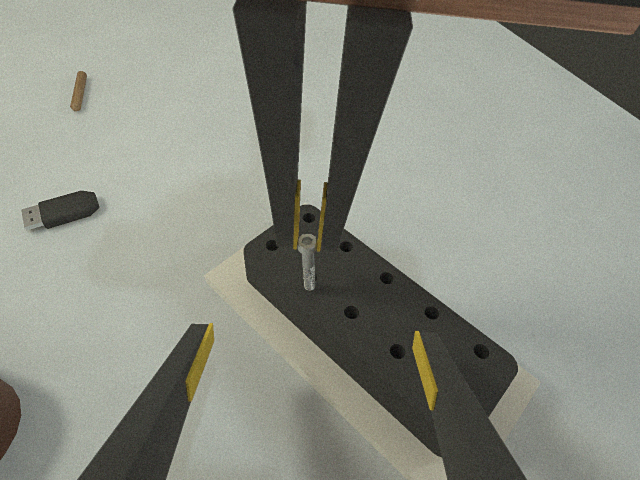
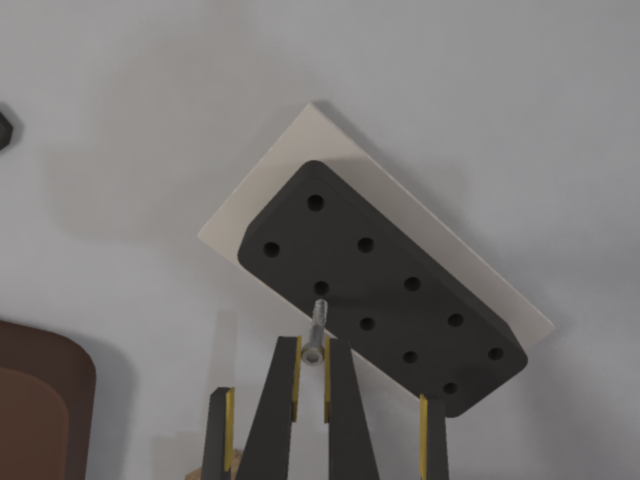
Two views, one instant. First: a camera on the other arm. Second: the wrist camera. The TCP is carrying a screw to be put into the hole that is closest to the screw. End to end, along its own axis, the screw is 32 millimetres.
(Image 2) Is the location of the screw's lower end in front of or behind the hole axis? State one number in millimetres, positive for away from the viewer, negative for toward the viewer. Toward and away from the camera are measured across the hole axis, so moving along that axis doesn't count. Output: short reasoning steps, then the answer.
Image 2: leading end at (321, 304), hole at (321, 288)
Image 1: leading end at (309, 286), hole at (310, 277)
Let g be the gap along the axis, d the offset away from image 2's camera, and s the offset to the right in image 2
s ≈ 0.1 mm
In image 2 it looks 6.2 mm out along the axis: 0.51 g + 0.86 d = 6.2
In image 1 it looks -3.8 mm out along the axis: 0.54 g - 0.84 d + 0.02 s = -3.8
Solving: g = 2.2 mm, d = 5.9 mm
Final answer: 5.9
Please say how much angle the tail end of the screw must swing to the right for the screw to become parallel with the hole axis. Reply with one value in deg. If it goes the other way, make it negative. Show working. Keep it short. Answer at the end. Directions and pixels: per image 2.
Leading end at (321, 304)
30 mm back along its center line: (313, 353)
If it were straight, that would be at (320, 354)
The difference has a component of 7.5 px to the left
At about 3.04 px/mm, that's 7.5 / 3.04 = 2.5 mm
Its tail end leans asin(2.5 / 30) = 5° that way, so its leading end points to the right
Final answer: 5
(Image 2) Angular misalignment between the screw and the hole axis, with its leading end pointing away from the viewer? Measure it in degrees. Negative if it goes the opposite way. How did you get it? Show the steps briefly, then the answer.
If it were straight, the screw would be seen about 33° from end-on
It's seen about 33° from end-on
Its tail end leans 33 - 33 = 0°
Final answer: 0
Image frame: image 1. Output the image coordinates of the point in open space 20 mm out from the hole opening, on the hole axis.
(312, 250)
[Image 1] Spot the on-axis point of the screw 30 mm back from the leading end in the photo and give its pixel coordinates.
(307, 244)
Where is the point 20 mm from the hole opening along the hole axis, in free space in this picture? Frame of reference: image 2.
(320, 317)
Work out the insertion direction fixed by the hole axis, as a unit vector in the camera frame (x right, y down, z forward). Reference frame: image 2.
[0.01, -0.42, 0.91]
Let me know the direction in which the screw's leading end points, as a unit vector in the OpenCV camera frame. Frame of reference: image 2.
[0.09, -0.42, 0.90]
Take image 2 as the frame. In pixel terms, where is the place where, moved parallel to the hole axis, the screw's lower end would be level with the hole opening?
(321, 301)
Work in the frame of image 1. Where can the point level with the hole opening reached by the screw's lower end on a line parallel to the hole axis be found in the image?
(309, 288)
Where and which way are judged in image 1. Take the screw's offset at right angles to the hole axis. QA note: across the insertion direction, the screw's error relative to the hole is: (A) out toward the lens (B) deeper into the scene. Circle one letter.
A
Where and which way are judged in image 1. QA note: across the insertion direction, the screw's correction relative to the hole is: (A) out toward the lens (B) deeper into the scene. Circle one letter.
B
